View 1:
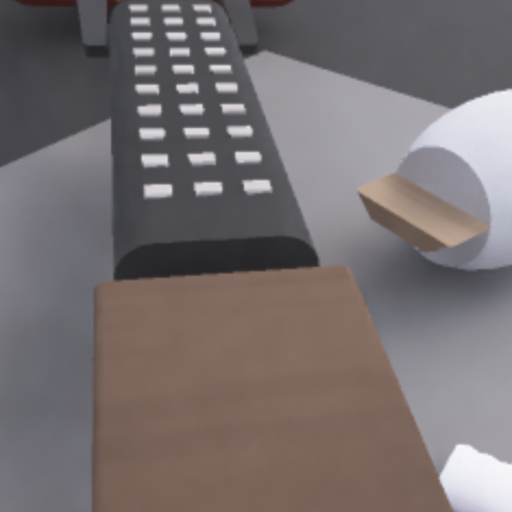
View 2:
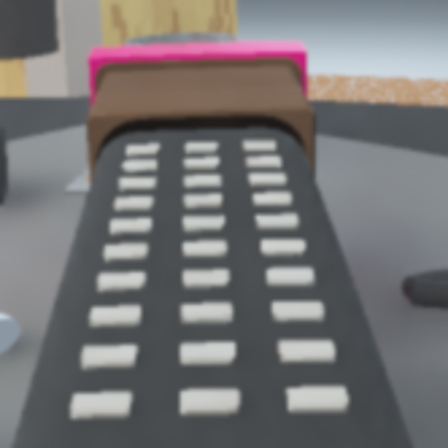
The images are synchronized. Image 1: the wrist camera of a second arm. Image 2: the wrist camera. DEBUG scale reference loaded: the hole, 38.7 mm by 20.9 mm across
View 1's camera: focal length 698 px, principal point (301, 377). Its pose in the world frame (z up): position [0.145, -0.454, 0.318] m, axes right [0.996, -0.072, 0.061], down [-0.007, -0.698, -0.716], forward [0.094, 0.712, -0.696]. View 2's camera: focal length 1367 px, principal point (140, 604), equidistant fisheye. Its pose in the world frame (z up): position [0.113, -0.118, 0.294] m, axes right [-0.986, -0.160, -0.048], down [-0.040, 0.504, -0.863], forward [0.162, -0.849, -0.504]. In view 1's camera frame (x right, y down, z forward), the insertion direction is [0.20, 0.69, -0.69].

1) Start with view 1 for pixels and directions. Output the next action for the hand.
It's lined up and straight, so guide it straight in.
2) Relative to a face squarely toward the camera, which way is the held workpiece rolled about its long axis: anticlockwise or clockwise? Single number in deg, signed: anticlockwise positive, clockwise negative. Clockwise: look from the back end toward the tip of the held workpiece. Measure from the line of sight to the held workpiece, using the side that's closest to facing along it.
+8
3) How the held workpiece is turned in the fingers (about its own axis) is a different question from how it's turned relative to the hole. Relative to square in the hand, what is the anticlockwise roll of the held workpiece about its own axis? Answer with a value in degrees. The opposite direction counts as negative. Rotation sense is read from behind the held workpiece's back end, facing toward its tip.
0
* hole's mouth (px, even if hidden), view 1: (227, 328)
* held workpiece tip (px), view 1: (219, 284)
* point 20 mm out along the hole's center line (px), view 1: (214, 260)
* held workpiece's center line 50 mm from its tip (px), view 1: (195, 157)
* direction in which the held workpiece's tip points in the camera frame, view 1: [0.20, 0.69, -0.70]
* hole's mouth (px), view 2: (202, 172)
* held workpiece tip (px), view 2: (202, 183)
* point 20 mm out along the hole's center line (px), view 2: (203, 197)
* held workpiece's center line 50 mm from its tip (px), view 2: (205, 264)
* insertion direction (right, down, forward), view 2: [0.03, -0.51, 0.86]
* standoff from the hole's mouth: 12 mm
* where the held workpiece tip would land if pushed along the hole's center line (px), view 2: (201, 169)
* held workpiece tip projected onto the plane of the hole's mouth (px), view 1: (227, 326)
